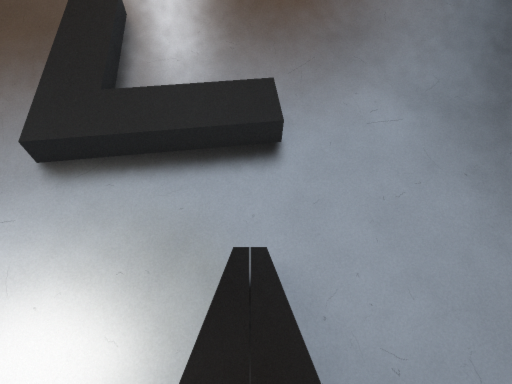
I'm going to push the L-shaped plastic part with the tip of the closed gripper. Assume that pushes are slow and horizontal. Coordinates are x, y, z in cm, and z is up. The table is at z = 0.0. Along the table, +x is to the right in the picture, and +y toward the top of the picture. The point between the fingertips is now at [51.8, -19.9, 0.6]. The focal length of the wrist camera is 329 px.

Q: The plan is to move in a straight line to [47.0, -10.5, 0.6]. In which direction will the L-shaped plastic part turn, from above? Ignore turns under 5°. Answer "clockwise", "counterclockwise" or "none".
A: counterclockwise

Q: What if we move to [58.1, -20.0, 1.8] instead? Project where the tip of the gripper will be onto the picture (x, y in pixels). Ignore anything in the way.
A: [475, 260]

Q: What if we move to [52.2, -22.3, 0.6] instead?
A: [262, 356]

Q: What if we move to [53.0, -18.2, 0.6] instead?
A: [286, 219]

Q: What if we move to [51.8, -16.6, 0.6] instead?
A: [250, 181]
